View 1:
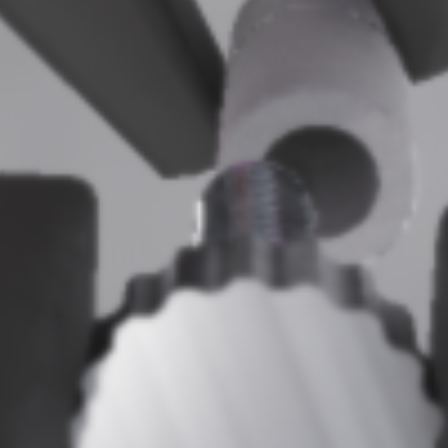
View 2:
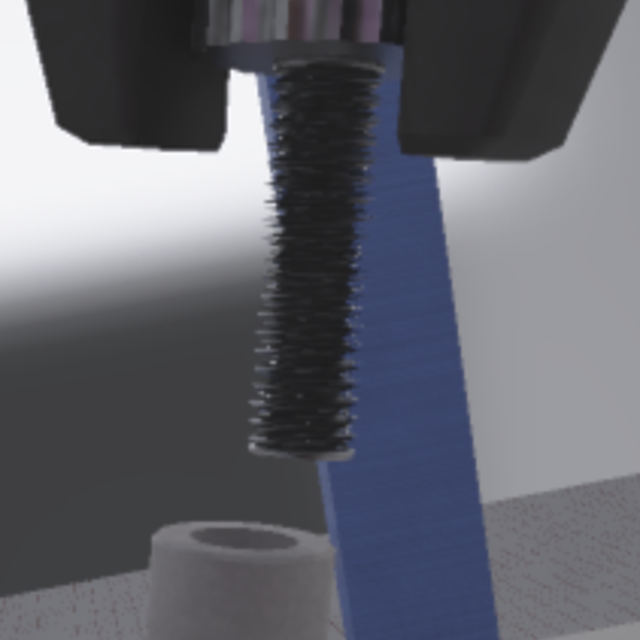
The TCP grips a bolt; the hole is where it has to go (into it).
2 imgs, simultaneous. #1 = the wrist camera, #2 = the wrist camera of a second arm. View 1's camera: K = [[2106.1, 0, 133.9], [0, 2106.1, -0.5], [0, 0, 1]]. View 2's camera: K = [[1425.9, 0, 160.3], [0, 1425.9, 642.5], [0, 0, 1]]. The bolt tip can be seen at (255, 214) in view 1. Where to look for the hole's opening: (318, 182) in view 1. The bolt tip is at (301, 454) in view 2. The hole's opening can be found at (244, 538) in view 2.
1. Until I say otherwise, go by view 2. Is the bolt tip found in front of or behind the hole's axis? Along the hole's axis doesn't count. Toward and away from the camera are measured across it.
in front
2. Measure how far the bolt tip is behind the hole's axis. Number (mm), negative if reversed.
-1.9
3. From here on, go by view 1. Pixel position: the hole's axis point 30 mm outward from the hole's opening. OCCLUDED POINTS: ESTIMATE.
(323, 371)
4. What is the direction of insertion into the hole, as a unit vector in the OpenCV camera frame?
[0.07, -0.26, 0.96]
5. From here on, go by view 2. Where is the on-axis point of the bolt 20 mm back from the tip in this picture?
(321, 169)
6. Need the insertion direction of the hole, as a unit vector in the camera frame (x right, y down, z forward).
[-0.06, 0.96, 0.27]
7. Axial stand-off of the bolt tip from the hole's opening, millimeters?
6.9 mm
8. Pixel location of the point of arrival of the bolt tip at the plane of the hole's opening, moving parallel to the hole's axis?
(293, 546)
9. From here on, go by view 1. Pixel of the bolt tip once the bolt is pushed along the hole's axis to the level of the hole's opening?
(257, 178)
